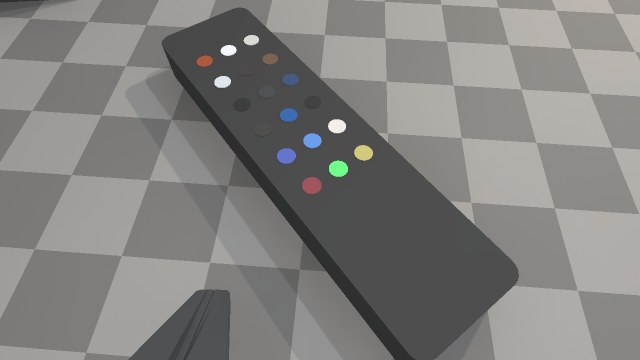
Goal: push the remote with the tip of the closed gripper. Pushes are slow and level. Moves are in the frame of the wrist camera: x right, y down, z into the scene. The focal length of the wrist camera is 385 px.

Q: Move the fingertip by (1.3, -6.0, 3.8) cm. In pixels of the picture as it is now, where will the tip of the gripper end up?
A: (272, 120)

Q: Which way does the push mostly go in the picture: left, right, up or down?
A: up

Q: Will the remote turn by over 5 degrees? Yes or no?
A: Yes
